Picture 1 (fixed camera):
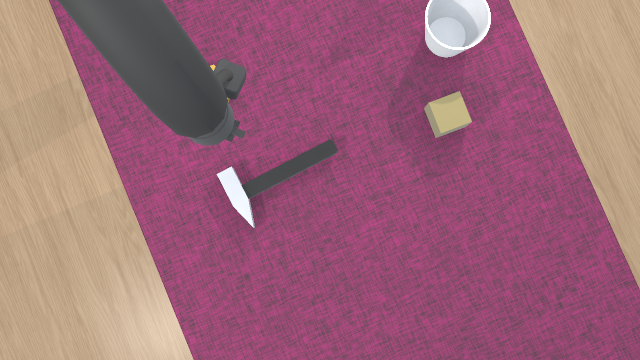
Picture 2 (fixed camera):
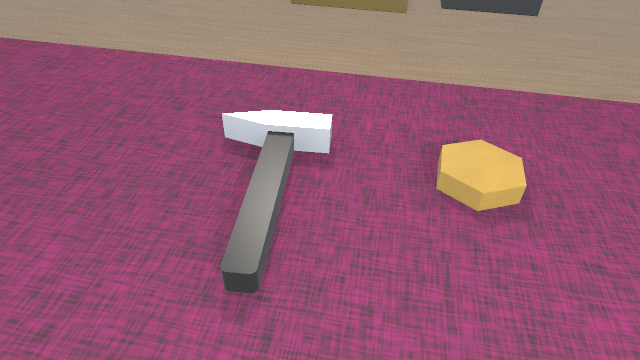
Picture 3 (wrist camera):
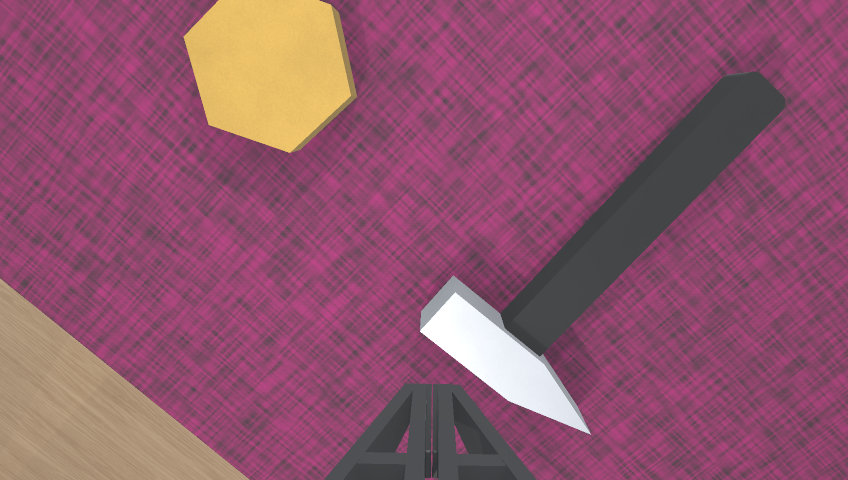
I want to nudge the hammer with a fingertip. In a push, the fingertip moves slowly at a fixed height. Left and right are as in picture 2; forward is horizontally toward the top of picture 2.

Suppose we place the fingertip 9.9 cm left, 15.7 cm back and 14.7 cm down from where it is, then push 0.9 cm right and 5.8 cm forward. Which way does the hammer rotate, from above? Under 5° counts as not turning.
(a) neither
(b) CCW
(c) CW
a
